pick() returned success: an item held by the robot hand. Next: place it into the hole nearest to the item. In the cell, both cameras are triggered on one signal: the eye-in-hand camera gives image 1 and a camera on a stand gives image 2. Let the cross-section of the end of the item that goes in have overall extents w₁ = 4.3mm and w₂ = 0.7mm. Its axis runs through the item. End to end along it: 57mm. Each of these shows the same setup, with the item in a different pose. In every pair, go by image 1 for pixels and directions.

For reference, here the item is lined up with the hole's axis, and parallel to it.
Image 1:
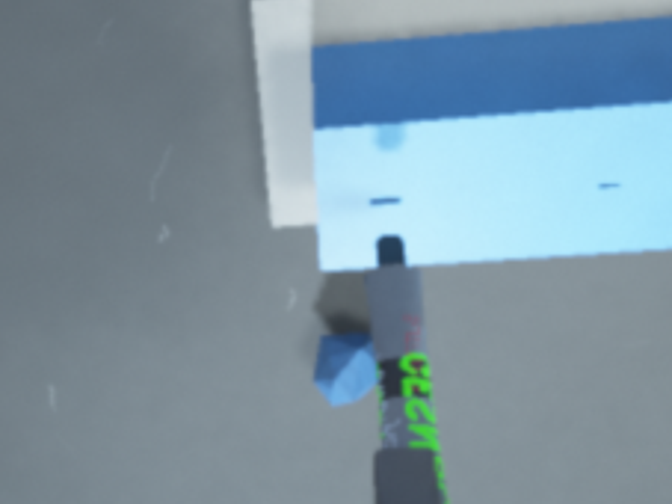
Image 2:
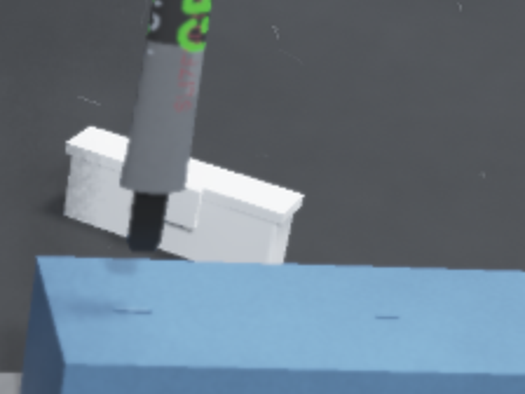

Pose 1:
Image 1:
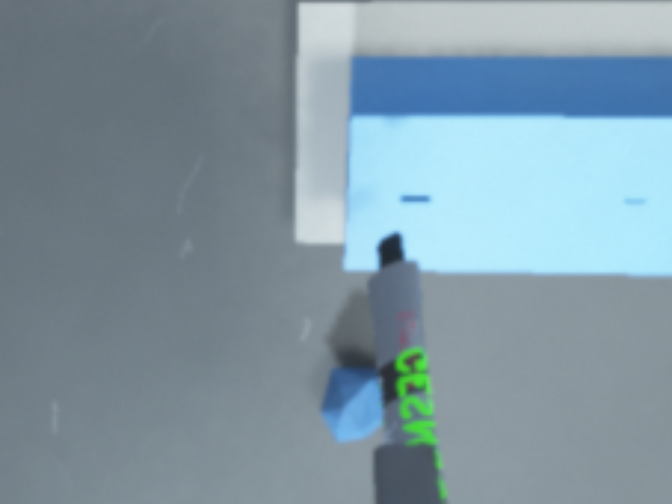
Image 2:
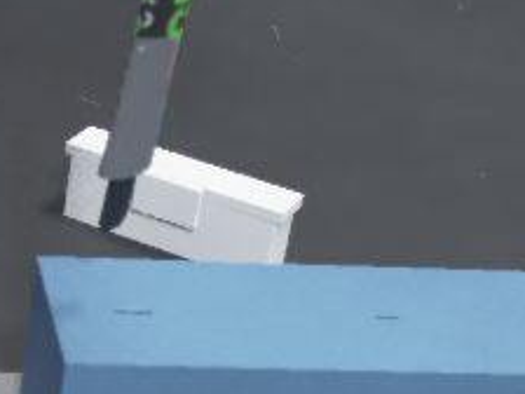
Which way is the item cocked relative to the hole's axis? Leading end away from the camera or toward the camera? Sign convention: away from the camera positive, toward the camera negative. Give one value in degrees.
-9

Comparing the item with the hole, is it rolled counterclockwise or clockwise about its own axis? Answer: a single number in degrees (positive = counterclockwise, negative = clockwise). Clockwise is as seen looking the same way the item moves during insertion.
32

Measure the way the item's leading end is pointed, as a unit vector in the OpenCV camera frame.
[0.04, -0.75, 0.66]

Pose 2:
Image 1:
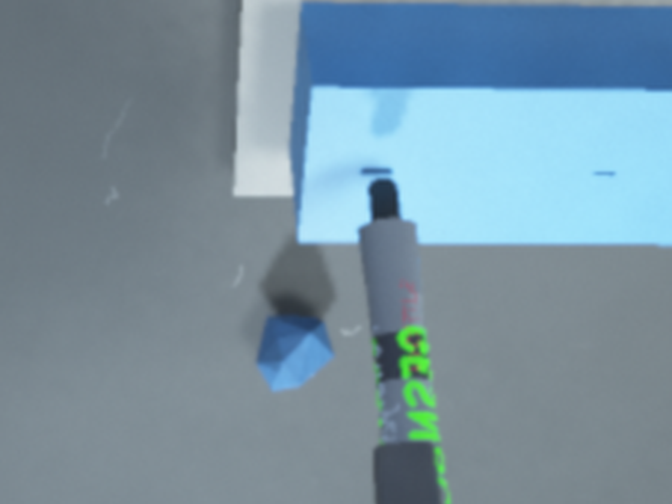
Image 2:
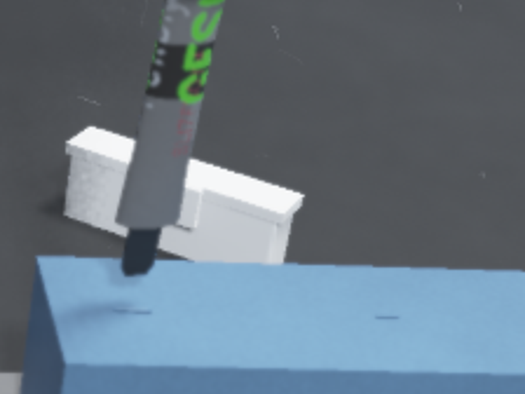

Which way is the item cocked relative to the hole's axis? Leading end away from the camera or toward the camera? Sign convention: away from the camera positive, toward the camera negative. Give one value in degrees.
-11

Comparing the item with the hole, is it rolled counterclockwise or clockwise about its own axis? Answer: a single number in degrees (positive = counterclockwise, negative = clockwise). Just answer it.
8

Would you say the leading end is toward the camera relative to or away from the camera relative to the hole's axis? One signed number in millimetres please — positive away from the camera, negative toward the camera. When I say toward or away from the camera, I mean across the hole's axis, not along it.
-1.6

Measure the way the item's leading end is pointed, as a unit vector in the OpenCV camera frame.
[-0.01, -0.86, 0.51]
